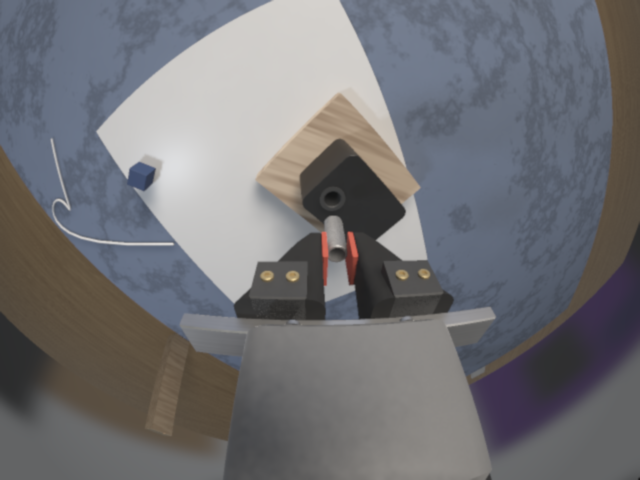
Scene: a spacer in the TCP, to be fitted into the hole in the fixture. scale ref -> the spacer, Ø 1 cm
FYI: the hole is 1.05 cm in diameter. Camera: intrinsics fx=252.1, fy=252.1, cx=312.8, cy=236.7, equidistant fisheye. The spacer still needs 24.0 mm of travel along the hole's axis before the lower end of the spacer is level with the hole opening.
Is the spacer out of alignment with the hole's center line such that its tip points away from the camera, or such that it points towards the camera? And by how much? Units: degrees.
Away, 2°
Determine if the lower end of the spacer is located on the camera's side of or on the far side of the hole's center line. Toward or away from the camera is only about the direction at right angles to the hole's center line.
Far side
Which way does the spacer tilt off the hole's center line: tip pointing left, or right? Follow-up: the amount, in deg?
Right, 5°
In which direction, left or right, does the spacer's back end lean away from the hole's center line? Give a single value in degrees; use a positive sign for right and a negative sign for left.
-5
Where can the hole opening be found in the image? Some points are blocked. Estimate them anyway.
(332, 199)
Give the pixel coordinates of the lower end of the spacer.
(333, 223)
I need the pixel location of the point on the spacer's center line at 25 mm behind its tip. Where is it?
(336, 250)
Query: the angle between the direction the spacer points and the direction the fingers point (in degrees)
0°
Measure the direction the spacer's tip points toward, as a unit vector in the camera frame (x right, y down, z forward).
[0.00, -0.57, 0.83]
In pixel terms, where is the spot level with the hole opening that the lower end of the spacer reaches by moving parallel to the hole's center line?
(327, 203)
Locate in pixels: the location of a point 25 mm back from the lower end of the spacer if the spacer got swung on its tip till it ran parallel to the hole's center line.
(341, 250)
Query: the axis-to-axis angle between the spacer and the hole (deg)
5°
